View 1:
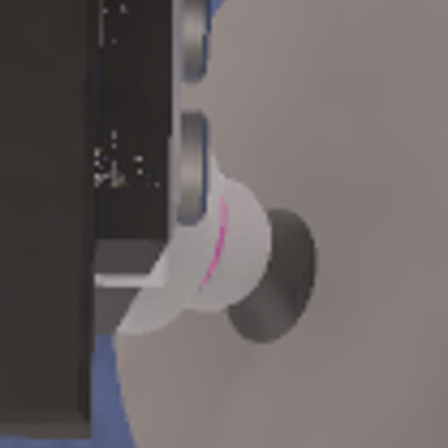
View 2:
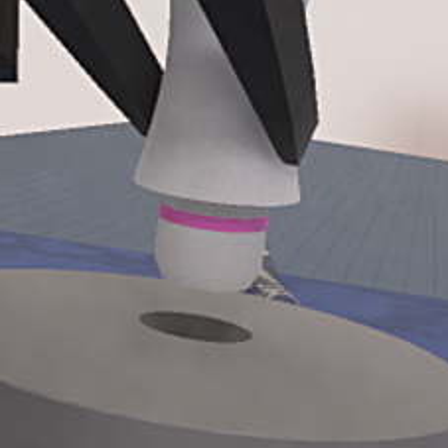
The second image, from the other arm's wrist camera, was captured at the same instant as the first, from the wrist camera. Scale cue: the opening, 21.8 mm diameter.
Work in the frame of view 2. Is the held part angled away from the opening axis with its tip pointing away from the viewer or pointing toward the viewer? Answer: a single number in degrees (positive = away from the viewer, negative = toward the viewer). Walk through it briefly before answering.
If it were straight, the held part would be seen about 80° from end-on
It's seen about 77° from end-on
Its rear end leans 80 - 77 = 3° toward the viewer, so its tip points away from the viewer
=> 3

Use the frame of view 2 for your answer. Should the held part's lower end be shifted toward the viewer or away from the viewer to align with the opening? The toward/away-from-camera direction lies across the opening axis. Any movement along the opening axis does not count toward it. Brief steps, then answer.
View 2: tip at (205, 279), opening at (195, 326)
View 1: tip at (232, 250), opening at (268, 275)
Let g be the gap along the axis, d the offset away from view 2's camera, and s the offset to the right in view 2
s ≈ 0.7 mm
In view 2 it looks 8.8 mm out along the axis: 0.98 g + 0.22 d = 8.8
In view 1 it looks -2.6 mm across the axis (down is positive): 0.75 d - 0.66 s = -2.6
Solving: g = 9.6 mm, d = -2.9 mm
=> Away
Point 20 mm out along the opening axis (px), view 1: (171, 253)
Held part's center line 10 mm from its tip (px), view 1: (184, 237)
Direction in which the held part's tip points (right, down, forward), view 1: [0.74, 0.09, 0.67]
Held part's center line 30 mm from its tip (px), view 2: (223, 122)
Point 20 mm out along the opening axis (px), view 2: (210, 222)
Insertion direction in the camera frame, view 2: [-0.14, 0.99, 0.02]
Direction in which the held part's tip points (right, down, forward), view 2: [-0.11, 0.99, 0.07]
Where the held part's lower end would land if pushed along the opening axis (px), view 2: (198, 330)
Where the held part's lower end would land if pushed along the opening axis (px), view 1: (277, 261)

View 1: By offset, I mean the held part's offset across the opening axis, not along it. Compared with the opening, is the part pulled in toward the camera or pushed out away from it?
Pulled in
